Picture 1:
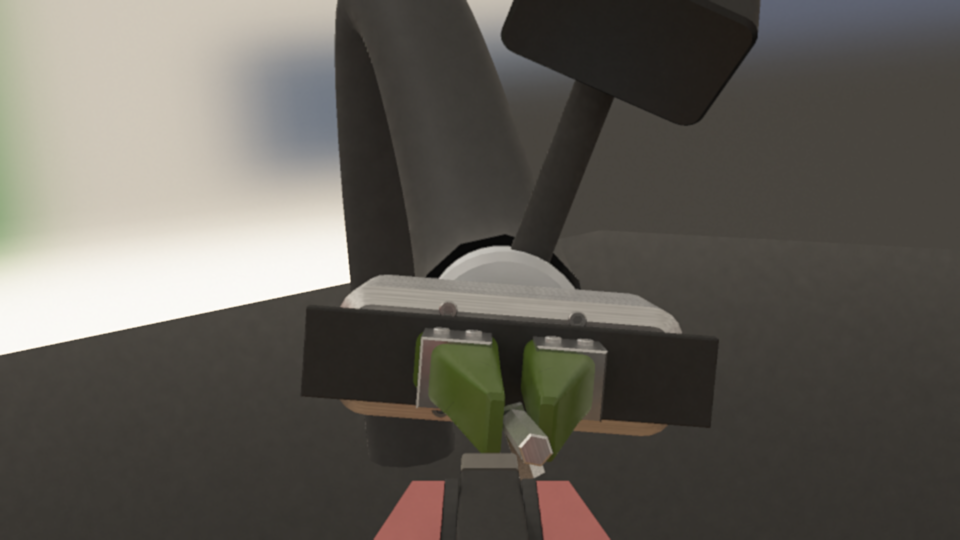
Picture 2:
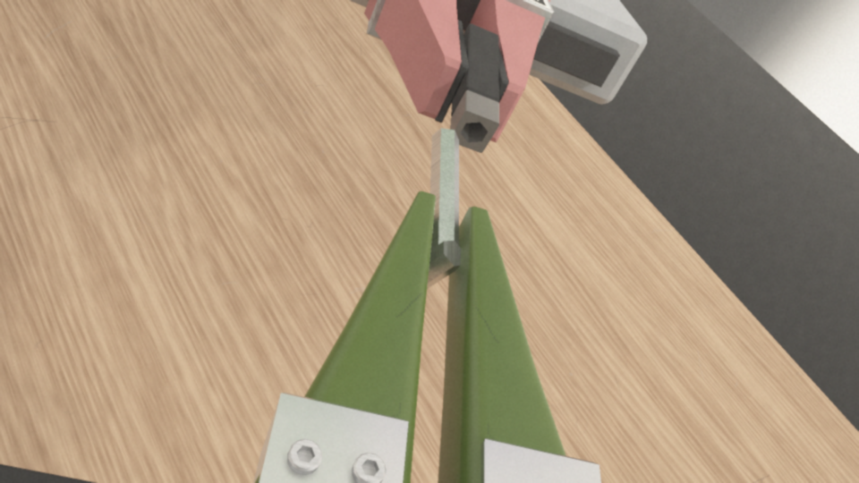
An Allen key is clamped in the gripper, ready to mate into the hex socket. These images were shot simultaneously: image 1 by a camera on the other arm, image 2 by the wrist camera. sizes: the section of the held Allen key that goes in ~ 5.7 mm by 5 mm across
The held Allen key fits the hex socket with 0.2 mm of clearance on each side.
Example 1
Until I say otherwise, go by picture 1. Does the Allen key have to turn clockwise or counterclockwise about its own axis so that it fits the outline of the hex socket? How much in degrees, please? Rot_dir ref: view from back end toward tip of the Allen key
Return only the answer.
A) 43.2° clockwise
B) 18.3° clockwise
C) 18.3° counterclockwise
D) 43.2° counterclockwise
C
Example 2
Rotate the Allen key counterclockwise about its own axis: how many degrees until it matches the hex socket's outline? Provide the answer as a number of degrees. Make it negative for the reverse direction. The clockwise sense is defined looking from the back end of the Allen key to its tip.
+18.3
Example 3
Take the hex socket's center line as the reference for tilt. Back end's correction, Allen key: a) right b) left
a
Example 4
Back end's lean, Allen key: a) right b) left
b
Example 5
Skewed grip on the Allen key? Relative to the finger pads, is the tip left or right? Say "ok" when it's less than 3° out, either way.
Right
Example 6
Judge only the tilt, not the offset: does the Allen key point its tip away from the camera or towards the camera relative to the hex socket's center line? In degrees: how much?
4.1° towards
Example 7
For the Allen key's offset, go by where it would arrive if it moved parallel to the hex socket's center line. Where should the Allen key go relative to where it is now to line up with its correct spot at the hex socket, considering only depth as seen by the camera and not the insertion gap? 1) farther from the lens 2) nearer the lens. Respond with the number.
1
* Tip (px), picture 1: (535, 450)
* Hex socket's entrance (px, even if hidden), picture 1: (489, 483)
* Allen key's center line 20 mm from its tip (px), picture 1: (521, 430)
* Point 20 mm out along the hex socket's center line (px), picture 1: (488, 449)
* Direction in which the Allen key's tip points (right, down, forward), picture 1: [0.07, -0.01, -1.00]
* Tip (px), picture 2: (445, 136)
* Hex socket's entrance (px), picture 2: (474, 132)
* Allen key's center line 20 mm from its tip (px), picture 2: (444, 208)
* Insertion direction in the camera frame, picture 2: [0.06, -0.71, 0.70]
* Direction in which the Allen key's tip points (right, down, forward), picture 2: [0.02, -0.78, 0.62]
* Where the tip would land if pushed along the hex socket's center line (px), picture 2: (447, 111)
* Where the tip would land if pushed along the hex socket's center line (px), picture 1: (539, 465)
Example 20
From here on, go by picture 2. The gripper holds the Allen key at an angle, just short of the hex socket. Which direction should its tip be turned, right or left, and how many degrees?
Right, 2.2 degrees
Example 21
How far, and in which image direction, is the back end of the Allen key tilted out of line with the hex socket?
2.2° to the right
